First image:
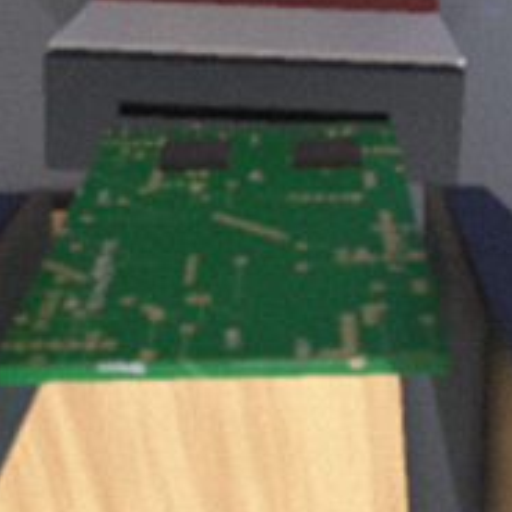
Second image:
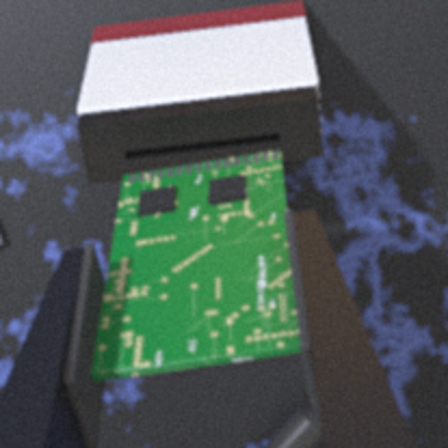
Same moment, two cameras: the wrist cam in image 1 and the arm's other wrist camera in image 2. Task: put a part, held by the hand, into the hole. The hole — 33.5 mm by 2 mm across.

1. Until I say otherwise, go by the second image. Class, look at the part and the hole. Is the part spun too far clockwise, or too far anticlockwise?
anticlockwise
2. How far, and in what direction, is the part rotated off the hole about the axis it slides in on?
3 degrees counterclockwise
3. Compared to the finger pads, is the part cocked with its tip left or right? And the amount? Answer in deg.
right, 1 degree
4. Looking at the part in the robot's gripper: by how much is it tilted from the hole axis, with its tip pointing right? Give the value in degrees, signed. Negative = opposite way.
1
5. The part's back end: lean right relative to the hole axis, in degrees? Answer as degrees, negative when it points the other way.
-1
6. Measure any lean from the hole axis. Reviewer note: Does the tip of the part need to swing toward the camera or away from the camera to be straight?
The tip needs to swing 2° toward the camera.
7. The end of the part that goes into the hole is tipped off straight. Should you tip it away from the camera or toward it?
toward
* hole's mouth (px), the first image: [254, 114]
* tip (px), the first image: [251, 130]
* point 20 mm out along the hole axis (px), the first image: [247, 154]
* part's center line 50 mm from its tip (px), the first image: [233, 285]
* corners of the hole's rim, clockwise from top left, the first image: [117, 101], [389, 112], [389, 128], [117, 117]
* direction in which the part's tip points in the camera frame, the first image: [-0.04, -0.34, 0.94]
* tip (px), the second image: [202, 166]
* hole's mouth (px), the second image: [202, 146]
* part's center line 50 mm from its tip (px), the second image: [197, 301]
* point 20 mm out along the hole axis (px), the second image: [201, 193]
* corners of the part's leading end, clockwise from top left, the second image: [123, 175], [280, 149], [281, 156], [125, 181]
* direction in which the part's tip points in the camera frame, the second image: [0.01, -0.50, 0.87]
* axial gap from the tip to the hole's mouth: 8.7 mm
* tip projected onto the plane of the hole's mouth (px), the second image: [202, 146]
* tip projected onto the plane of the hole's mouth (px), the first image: [254, 114]
